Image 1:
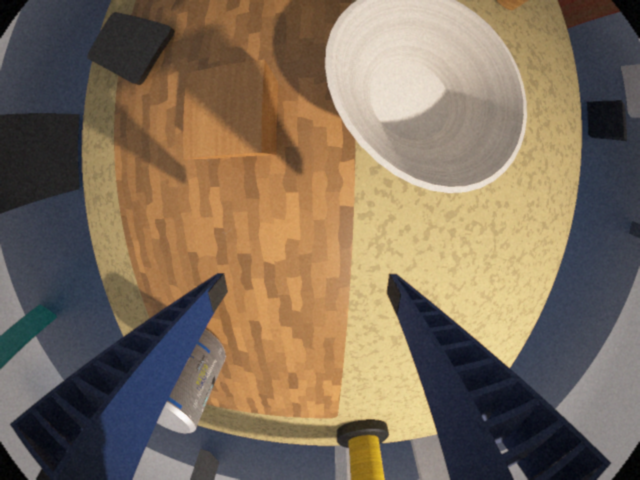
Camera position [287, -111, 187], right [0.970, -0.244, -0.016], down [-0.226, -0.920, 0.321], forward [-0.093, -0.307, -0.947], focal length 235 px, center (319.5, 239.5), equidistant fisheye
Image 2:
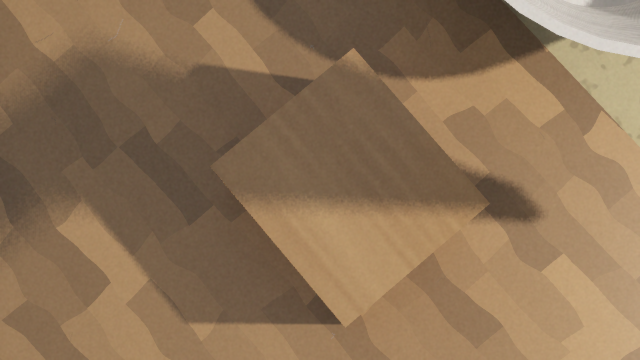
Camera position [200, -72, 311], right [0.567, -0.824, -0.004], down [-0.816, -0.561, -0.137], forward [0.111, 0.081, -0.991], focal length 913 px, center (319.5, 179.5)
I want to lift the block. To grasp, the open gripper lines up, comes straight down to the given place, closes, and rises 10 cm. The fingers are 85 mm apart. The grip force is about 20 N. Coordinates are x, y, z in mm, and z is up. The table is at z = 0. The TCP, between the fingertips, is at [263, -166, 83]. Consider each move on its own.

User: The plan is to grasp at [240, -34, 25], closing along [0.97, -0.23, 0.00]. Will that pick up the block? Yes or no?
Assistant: Yes

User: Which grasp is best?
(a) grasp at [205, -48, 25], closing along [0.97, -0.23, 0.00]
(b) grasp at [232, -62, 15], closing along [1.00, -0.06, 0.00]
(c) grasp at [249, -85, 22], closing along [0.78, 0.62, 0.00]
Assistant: (b)

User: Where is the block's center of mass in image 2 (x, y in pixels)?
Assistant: [347, 194]

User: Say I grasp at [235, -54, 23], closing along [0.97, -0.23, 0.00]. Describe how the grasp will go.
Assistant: It's held firmly, and lifts cleanly.

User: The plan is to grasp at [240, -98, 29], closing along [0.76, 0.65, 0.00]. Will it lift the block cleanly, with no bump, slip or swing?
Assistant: No

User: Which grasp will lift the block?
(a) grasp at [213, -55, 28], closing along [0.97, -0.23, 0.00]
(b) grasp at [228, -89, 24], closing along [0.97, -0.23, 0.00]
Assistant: (b)

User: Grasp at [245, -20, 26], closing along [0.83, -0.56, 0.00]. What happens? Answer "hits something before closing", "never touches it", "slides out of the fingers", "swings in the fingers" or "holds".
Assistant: slides out of the fingers

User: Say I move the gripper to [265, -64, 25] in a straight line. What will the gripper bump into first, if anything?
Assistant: The bowl

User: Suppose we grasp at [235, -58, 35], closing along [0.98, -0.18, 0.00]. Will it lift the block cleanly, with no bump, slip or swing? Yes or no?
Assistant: Yes

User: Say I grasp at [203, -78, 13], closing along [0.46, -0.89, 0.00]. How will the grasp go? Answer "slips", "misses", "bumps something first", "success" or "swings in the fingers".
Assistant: slips
